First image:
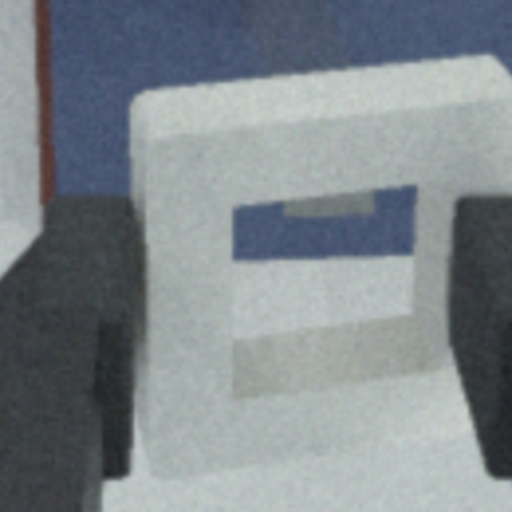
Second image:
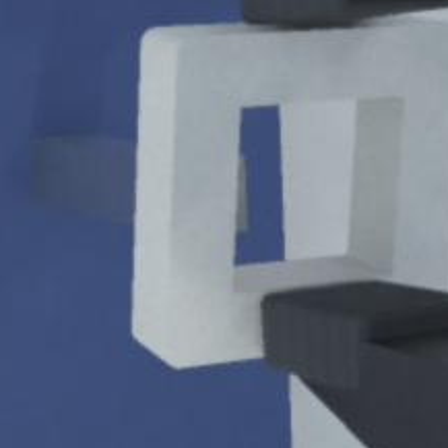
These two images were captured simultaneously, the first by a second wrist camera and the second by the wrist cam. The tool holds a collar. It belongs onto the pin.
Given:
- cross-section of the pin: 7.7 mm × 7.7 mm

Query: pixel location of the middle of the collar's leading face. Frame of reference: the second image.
(276, 176)

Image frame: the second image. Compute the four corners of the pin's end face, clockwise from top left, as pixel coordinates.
(176, 159), (244, 154), (247, 230), (179, 237)

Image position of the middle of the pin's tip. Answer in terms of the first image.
(329, 175)

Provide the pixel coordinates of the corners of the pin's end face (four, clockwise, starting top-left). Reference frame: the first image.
(284, 136), (375, 133), (373, 214), (283, 217)

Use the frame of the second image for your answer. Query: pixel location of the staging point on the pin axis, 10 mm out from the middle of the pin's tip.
(271, 206)

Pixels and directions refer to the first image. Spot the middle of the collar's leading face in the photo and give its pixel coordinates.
(314, 238)

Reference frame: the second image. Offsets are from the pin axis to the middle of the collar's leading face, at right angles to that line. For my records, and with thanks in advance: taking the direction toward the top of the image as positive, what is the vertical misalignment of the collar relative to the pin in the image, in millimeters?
+2.8 mm

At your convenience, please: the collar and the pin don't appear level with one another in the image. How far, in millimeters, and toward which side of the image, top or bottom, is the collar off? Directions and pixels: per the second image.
Toward the top, 2.8 mm

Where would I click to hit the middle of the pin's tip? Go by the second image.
(212, 195)

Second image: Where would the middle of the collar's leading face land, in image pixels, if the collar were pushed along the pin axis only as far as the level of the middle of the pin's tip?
(217, 168)

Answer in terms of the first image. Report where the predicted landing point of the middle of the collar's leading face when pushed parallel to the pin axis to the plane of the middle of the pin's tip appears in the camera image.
(297, 168)

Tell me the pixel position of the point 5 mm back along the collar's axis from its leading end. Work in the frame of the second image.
(308, 189)

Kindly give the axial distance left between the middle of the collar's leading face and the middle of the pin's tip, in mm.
9.8 mm

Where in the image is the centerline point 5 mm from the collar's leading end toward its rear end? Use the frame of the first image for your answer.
(334, 278)

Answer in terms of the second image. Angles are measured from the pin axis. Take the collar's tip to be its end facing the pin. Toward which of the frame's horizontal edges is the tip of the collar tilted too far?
Toward the top edge

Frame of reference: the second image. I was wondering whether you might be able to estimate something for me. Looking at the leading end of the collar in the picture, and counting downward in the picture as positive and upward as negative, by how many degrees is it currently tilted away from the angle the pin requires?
-9°

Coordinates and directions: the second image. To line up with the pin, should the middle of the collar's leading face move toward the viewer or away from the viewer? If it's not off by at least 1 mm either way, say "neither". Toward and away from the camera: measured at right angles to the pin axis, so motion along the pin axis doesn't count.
neither

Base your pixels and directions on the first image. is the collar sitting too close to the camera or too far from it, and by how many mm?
too close to the camera, 1.4 mm

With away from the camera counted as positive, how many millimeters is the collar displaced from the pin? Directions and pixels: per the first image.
-1.4 mm

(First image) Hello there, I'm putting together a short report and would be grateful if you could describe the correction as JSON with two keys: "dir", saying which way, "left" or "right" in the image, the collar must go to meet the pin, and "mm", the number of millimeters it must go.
{"dir": "right", "mm": 2.4}

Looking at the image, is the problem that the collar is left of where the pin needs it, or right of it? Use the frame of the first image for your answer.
It's left of it.
